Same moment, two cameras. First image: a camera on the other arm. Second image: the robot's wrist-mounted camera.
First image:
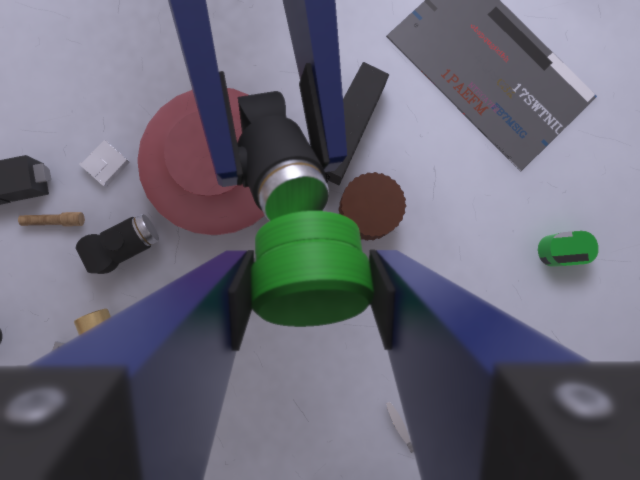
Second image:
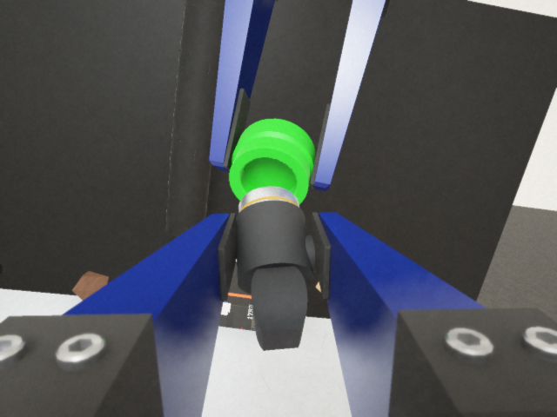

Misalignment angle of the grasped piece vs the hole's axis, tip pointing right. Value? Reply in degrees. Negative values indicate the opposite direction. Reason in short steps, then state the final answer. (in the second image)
Tip at x=268, y=204
50 mm back along its center line: x=280, y=330
If it were straight, that would be at x=240, y=310
The difference has a component of 45.5 px right
At about 3.26 px/mm, that's 45.5 / 3.26 = 14.0 mm
Its back end leans asin(14.0 / 50) = 16° that way, so its tip points left
Final answer: -16

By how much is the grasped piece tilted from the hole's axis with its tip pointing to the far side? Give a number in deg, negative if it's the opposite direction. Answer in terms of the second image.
-12
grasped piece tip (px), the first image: x=297, y=202
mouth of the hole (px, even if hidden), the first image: x=307, y=238
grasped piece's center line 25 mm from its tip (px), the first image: x=276, y=158
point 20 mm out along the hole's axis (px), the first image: x=303, y=187
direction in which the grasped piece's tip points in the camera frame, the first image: [0.34, 0.72, -0.61]
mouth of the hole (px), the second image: x=268, y=183
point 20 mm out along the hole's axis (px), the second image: x=259, y=213
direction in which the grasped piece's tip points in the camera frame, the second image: [-0.09, -0.82, 0.56]
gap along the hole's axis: 13.7 mm
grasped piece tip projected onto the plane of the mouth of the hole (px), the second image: x=273, y=183
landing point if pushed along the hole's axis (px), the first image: x=300, y=239
